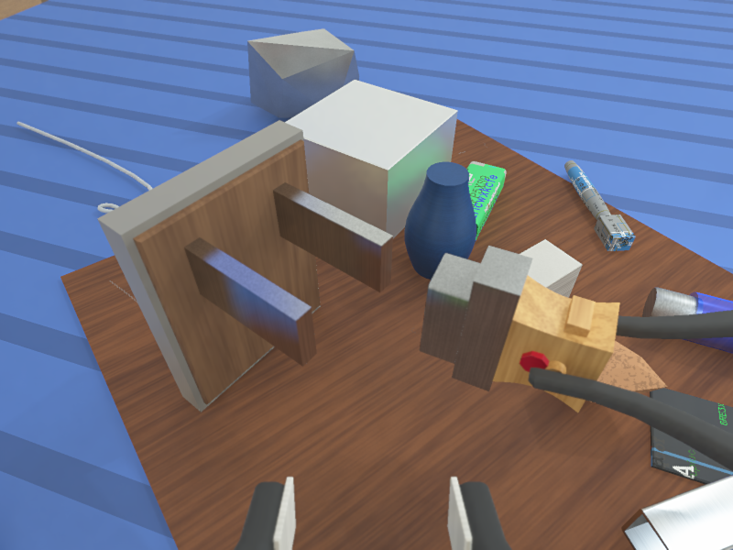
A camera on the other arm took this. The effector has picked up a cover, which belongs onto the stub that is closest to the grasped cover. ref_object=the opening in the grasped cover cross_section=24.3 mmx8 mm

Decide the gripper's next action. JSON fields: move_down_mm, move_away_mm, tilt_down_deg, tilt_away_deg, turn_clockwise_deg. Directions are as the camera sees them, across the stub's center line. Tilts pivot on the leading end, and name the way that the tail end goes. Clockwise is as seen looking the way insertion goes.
{"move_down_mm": -4.3, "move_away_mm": -6.9, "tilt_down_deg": 10, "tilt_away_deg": -9, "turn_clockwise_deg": -1}

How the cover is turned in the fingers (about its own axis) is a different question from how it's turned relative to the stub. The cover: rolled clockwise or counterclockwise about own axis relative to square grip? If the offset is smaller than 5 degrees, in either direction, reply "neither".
neither

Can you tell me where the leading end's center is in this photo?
[431, 303]

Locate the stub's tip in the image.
[386, 265]

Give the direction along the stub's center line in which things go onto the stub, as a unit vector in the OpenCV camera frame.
[-0.79, -0.43, 0.44]

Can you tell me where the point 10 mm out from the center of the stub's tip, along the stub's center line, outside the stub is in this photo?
[409, 277]

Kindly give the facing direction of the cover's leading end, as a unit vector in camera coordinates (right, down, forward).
[-0.91, -0.30, 0.29]

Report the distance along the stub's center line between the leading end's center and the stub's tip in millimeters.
19 mm

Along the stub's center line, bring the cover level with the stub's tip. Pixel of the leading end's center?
[387, 279]
